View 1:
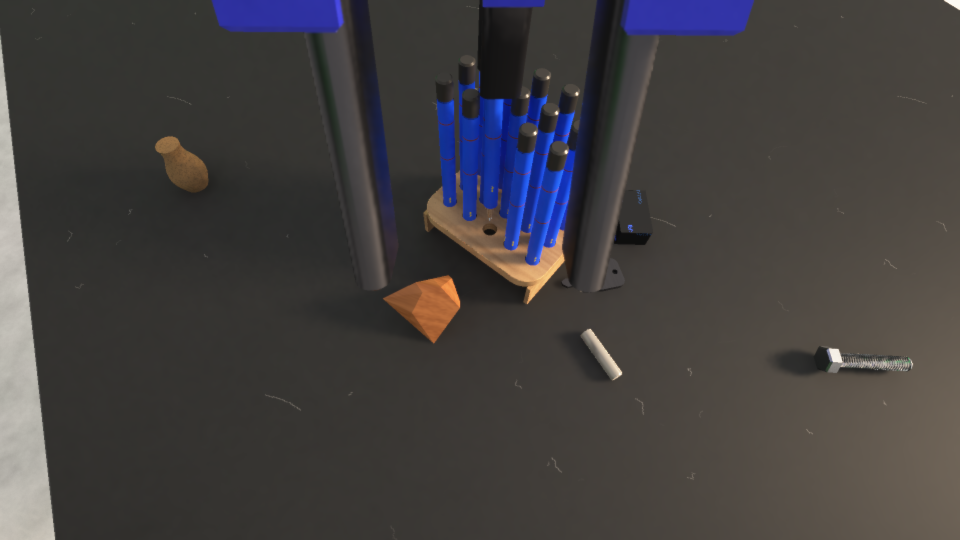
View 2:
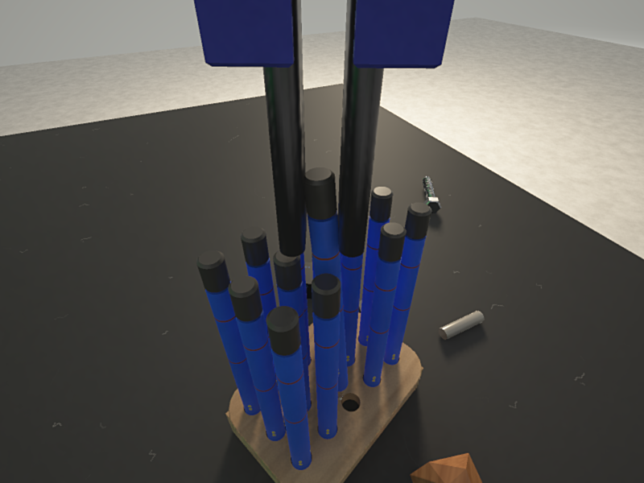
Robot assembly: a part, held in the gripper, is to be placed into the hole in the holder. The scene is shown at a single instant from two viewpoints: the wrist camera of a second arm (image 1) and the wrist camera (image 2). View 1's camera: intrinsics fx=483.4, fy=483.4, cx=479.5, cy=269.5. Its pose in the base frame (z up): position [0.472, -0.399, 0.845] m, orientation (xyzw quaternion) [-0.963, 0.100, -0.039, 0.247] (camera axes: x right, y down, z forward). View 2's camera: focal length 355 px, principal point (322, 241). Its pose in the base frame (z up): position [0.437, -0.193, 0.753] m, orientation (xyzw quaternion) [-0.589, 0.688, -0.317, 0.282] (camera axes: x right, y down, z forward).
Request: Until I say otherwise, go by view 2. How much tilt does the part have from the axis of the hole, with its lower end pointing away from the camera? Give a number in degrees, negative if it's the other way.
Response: 1.3
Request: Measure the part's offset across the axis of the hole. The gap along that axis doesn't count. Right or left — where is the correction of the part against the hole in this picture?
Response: Right
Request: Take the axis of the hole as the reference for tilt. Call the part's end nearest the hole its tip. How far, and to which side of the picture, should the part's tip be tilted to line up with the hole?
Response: 3.6° to the left
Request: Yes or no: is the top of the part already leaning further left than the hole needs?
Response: yes
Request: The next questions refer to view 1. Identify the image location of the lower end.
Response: (489, 220)
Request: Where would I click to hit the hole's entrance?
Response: (489, 229)
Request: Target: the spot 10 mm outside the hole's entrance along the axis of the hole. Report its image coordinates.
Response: (490, 221)
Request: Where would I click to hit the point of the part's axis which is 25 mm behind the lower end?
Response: (490, 196)
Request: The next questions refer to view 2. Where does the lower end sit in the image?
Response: (340, 399)
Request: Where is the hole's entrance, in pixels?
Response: (350, 402)
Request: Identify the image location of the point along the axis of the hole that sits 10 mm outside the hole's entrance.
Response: (351, 392)
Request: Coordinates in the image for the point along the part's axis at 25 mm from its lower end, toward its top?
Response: (338, 375)
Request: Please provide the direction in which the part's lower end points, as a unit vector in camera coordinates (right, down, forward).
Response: [0.08, 0.76, 0.65]
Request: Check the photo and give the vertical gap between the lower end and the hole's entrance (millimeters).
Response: 2.6
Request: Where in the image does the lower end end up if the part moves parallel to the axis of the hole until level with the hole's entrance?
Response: (340, 401)
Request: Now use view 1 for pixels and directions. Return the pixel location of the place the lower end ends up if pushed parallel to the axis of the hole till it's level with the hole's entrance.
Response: (489, 222)
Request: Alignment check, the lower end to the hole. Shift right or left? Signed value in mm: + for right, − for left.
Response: 0.5
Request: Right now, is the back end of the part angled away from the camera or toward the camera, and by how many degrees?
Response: Away from the camera, 3.6 degrees
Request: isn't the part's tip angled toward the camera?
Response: yes
